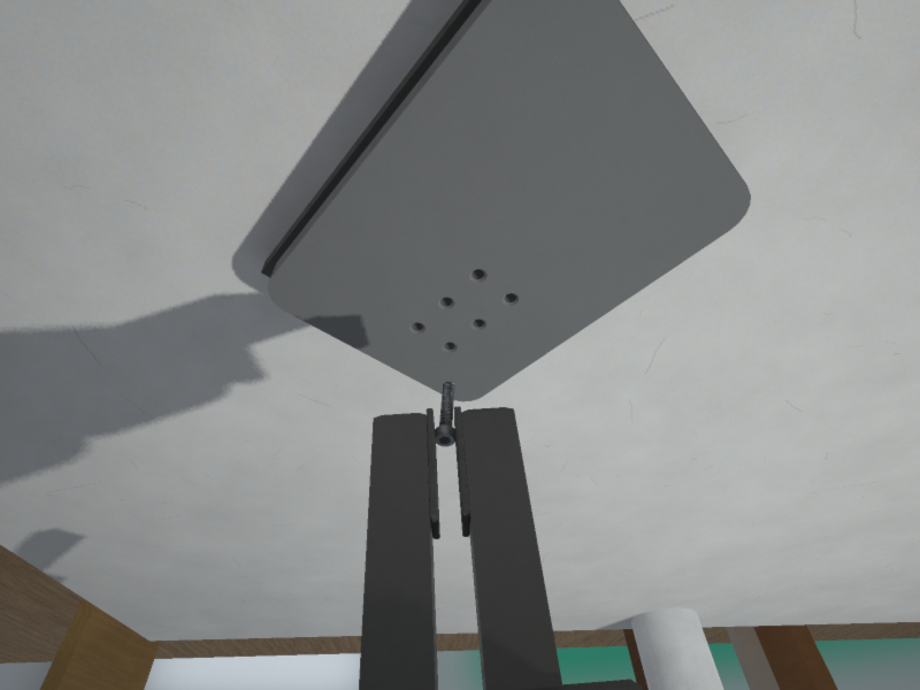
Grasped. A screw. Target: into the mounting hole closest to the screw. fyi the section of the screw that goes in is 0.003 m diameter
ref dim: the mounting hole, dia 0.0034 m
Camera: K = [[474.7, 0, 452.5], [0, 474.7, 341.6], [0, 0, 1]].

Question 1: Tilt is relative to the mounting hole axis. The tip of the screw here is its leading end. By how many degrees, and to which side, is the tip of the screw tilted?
4° to the right
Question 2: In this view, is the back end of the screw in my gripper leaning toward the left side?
Yes
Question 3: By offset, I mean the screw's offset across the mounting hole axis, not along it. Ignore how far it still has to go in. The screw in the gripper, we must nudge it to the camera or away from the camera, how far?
To the camera, 2.1 mm.
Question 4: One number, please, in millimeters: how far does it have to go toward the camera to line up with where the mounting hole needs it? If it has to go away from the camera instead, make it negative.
+2.1 mm
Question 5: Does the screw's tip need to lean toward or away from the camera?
It needs to lean toward the camera.
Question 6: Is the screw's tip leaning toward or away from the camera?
It's leaning away from the camera.
